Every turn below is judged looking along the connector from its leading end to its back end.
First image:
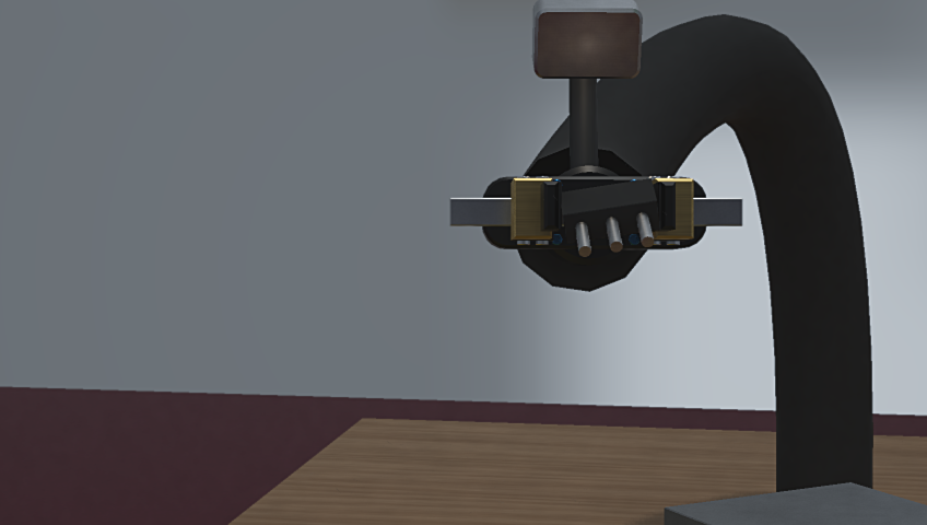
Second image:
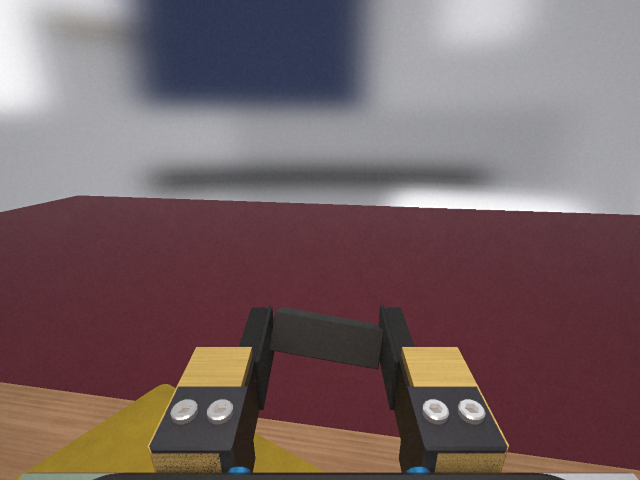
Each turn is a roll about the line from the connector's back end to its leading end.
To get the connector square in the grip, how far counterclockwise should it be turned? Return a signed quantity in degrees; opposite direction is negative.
-10
